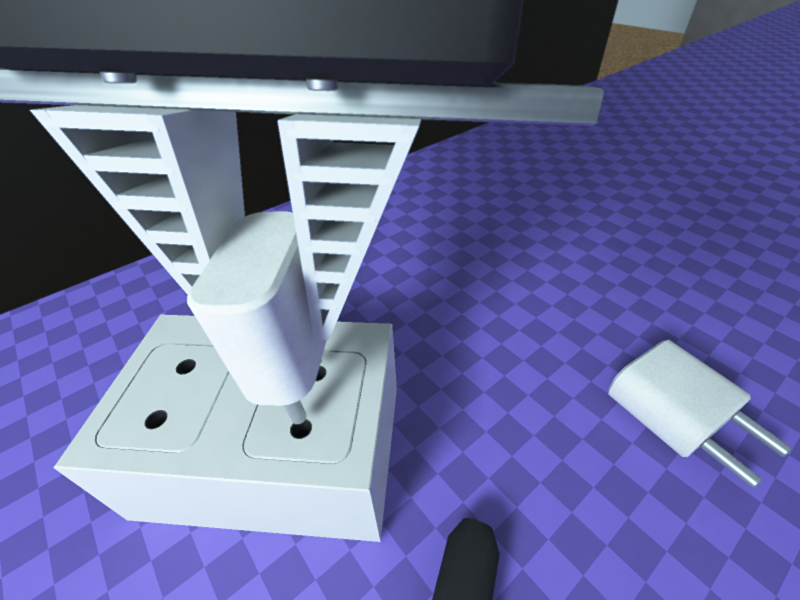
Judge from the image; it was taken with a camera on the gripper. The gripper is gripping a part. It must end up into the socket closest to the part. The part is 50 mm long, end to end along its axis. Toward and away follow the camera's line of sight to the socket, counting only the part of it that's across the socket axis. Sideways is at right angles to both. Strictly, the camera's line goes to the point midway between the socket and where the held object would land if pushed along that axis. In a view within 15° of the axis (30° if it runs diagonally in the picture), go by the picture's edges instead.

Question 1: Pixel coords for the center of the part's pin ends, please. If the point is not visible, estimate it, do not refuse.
[307, 388]
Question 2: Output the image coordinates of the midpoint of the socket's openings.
[309, 399]
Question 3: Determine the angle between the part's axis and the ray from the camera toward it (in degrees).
38
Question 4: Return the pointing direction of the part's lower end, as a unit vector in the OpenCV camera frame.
[0.09, 0.72, 0.69]
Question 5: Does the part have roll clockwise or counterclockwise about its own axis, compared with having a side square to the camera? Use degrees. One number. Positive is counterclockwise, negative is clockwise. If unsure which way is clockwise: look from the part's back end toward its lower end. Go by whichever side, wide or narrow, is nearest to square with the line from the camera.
-32
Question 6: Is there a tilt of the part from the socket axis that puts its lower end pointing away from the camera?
No
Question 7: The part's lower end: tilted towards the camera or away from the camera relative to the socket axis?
Towards
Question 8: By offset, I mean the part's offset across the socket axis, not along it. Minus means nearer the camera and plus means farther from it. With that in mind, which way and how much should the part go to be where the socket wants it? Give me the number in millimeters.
-1 mm
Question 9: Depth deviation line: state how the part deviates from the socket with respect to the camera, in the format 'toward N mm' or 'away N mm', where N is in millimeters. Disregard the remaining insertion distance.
away 1 mm
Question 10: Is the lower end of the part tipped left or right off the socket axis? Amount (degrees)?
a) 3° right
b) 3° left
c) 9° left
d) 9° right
a
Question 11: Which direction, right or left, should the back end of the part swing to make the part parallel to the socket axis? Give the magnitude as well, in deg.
3° right
